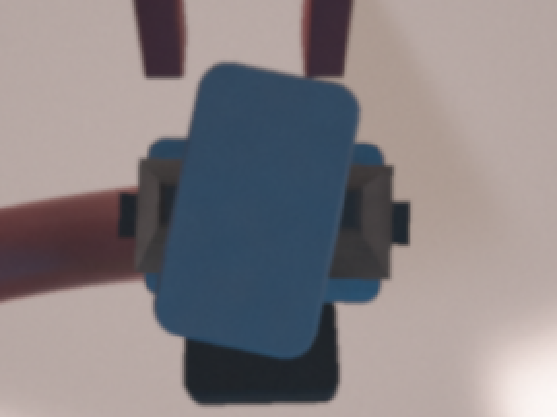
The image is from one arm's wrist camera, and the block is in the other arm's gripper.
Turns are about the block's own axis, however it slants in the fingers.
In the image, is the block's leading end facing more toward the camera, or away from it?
Toward

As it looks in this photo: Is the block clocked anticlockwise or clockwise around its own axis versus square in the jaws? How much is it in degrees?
Clockwise, 10°
